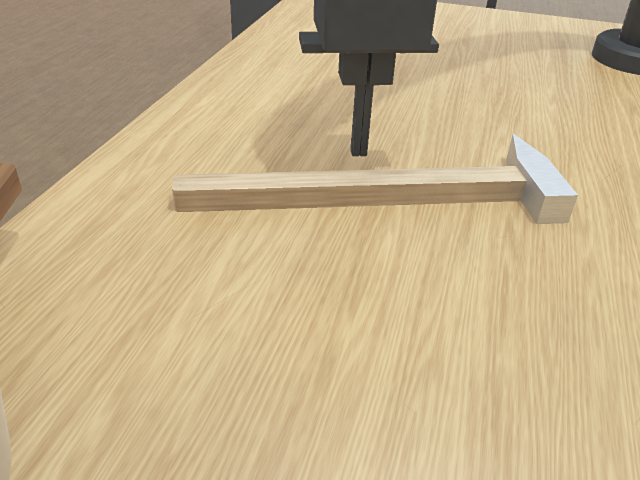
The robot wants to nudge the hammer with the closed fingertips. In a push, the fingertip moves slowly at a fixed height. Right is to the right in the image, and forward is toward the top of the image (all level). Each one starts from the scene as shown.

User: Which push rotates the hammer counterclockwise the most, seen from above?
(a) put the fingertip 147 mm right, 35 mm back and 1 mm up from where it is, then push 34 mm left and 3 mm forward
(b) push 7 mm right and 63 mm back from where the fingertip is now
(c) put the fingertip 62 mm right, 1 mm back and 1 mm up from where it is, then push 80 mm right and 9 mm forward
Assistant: (b)

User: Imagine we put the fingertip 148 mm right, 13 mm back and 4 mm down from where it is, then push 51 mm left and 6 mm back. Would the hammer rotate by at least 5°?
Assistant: Yes

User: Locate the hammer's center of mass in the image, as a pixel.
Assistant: (508, 182)

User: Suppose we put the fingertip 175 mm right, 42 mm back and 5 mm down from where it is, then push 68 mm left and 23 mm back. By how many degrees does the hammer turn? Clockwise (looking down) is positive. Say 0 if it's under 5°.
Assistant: 29

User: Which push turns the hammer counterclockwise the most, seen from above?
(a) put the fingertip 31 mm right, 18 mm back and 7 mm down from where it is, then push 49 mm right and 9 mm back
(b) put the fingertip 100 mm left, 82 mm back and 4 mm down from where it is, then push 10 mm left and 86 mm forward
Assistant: (a)

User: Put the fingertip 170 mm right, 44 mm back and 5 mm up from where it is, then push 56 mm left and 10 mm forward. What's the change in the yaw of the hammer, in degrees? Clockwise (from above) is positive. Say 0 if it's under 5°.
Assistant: 0

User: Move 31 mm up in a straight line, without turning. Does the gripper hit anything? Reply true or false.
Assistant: false

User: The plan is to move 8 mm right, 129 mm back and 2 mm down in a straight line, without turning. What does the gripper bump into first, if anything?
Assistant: The hammer

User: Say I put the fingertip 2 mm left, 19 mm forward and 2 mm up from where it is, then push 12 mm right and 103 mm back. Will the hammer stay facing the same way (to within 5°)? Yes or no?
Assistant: No

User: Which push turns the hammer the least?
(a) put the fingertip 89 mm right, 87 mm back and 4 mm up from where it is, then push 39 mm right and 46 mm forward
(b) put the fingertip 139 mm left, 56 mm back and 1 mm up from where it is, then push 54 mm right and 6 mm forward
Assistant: (b)

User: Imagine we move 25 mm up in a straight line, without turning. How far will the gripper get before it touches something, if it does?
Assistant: All the way

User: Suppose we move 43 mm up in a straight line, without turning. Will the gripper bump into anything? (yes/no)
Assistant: no
